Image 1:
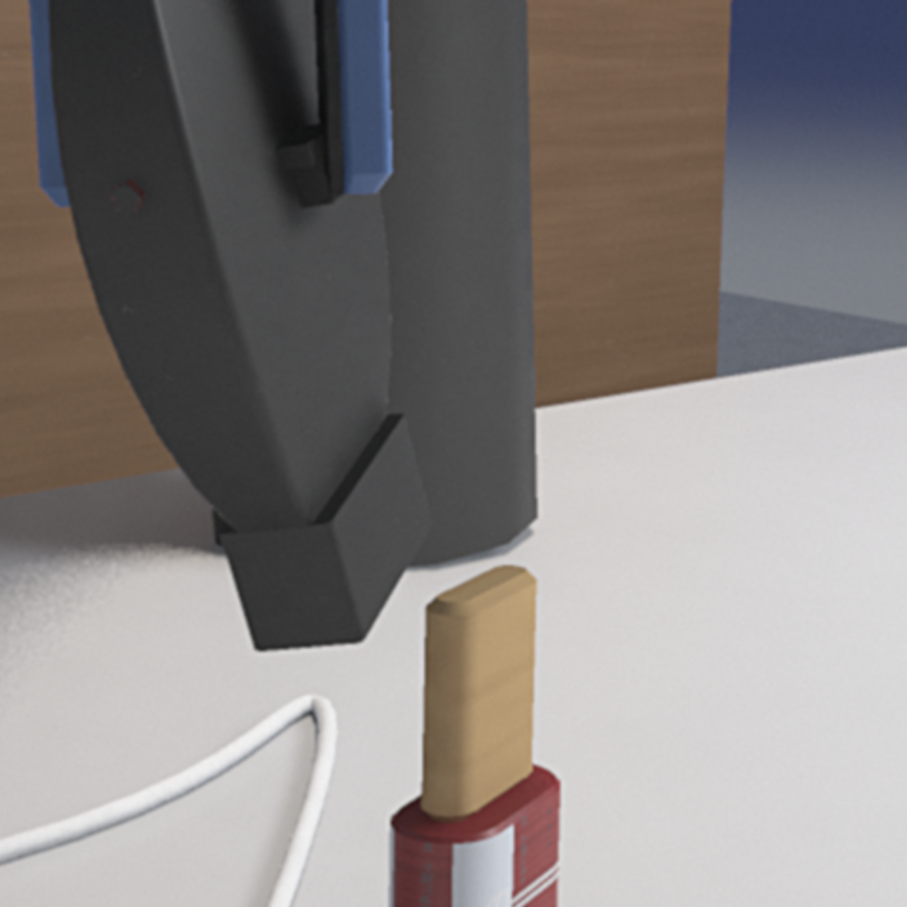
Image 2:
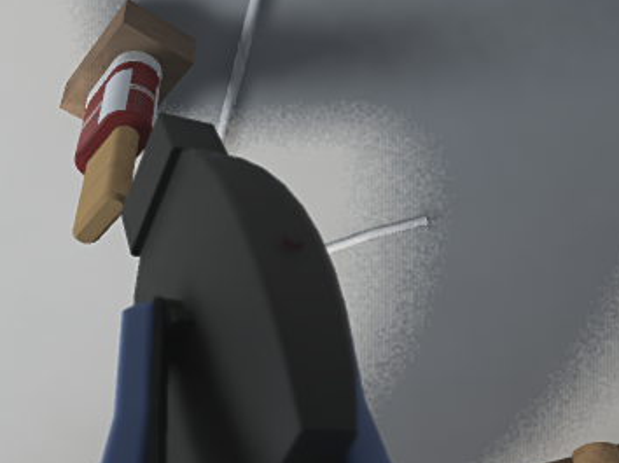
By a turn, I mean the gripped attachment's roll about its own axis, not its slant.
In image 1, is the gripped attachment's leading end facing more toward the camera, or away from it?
away

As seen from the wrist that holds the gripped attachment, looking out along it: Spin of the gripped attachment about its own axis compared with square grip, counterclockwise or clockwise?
clockwise

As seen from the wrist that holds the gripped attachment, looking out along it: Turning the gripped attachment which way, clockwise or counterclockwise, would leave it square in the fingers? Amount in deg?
counterclockwise, 25 deg
